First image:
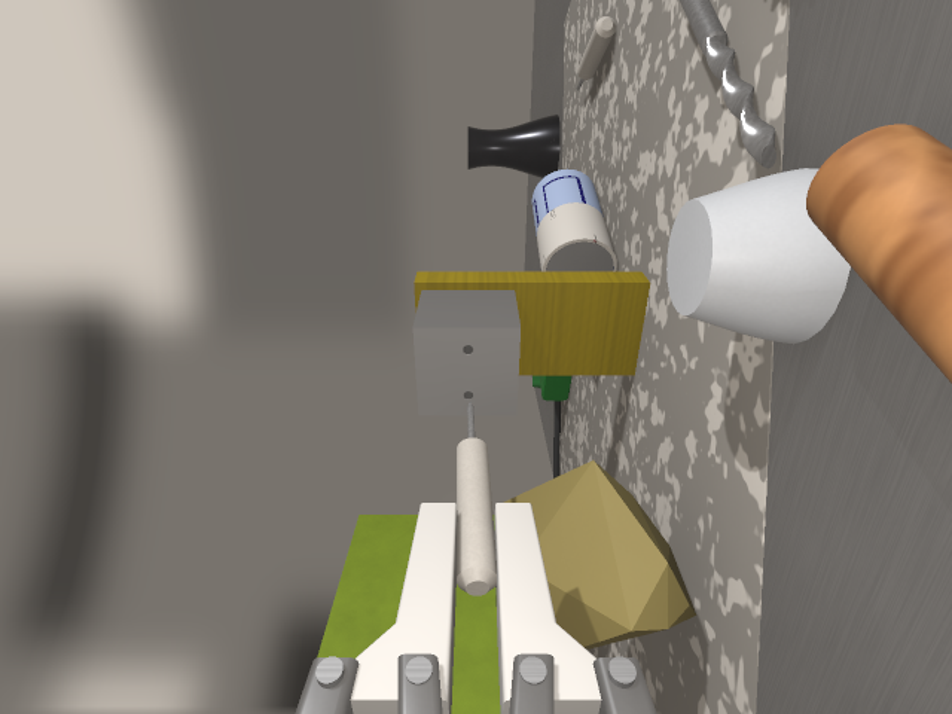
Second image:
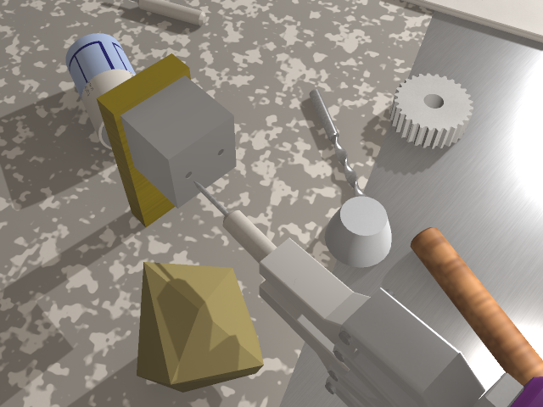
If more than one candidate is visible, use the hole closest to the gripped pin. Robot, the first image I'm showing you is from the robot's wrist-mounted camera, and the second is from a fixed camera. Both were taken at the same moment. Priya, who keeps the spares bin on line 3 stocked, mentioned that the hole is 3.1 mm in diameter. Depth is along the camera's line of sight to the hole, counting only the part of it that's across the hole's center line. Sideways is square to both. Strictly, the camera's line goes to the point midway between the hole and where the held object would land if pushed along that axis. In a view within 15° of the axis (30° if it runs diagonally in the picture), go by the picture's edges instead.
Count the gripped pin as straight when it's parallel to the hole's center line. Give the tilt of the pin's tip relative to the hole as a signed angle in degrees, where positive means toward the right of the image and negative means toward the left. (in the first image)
-2°
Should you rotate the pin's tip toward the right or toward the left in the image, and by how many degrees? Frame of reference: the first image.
Toward the right, 2°
